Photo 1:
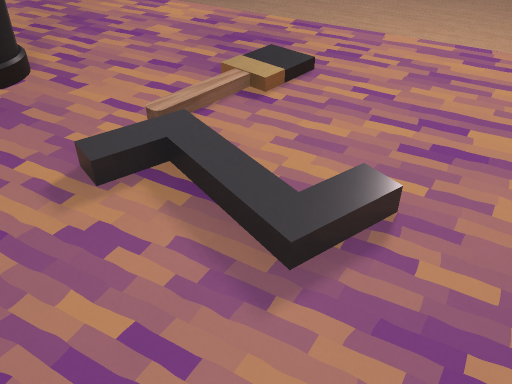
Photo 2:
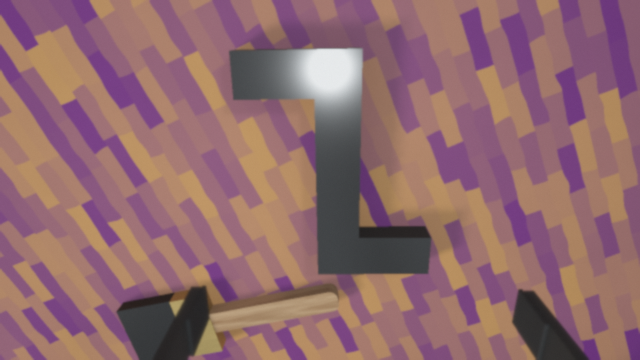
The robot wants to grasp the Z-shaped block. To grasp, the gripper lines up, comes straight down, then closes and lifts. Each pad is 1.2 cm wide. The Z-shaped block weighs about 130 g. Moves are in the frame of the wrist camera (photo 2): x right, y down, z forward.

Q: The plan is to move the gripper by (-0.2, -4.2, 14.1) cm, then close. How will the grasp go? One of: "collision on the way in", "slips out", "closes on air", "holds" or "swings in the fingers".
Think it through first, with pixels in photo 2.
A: Open fingertips: (265, 172) and (407, 173)
Their height above the table: 2.3 cm
Way in: clear.
Between the pads: nothing. They close 0.4 cm short of it.
Answer: closes on air
